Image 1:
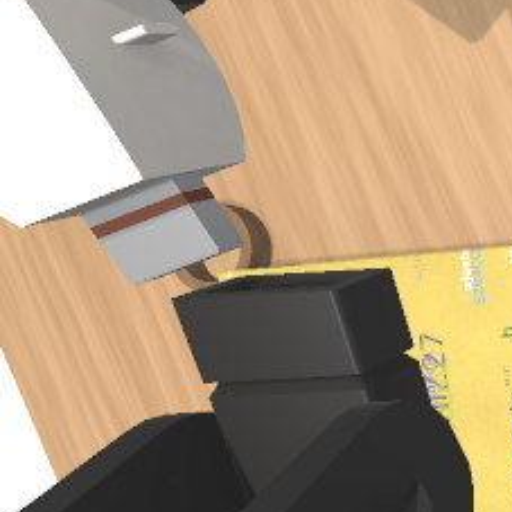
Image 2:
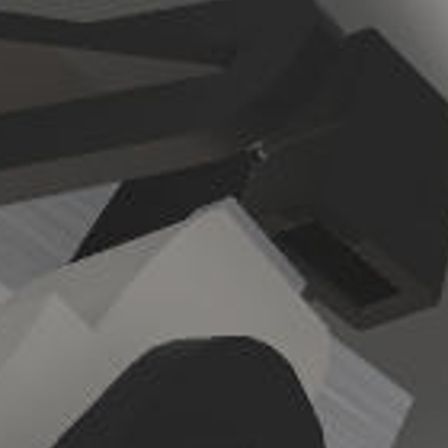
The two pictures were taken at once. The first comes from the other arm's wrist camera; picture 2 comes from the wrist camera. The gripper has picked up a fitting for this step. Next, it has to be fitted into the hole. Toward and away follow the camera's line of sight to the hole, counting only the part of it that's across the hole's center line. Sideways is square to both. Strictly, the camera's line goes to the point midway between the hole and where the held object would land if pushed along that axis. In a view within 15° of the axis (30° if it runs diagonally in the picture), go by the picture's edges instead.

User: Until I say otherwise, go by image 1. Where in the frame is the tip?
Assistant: [189, 265]
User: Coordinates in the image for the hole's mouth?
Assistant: [285, 282]
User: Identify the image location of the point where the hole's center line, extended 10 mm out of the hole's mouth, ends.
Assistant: [249, 175]
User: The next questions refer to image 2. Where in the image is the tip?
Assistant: [254, 246]
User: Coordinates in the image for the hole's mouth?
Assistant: [339, 268]
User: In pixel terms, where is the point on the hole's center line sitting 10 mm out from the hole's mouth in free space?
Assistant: [313, 356]
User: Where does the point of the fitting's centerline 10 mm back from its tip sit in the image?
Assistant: [195, 313]
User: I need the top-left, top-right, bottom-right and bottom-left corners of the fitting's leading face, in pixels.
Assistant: [201, 208], [232, 197], [306, 281], [276, 292]
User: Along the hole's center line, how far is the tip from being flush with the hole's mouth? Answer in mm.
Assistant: 2 mm
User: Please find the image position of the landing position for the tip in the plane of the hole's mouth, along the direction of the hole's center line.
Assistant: [262, 224]
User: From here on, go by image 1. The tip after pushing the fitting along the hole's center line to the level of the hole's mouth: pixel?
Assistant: [199, 291]
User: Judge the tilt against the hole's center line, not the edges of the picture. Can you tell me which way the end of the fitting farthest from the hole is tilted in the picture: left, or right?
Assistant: Left
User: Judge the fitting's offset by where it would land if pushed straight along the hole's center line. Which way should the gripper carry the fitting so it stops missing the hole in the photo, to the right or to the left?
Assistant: It should carry it to the right.
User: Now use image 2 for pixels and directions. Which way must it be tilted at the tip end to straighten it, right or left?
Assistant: left
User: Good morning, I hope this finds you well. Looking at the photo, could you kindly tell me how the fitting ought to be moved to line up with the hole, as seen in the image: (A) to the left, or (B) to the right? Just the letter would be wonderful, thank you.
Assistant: B
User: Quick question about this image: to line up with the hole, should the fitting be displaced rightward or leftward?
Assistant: It should be displaced rightward.
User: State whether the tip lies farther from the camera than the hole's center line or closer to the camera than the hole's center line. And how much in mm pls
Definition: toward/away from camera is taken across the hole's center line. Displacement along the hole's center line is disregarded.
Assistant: 3 mm closer
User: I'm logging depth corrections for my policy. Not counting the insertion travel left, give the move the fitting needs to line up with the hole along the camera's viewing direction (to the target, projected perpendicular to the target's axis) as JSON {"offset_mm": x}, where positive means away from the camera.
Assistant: {"offset_mm": 3}
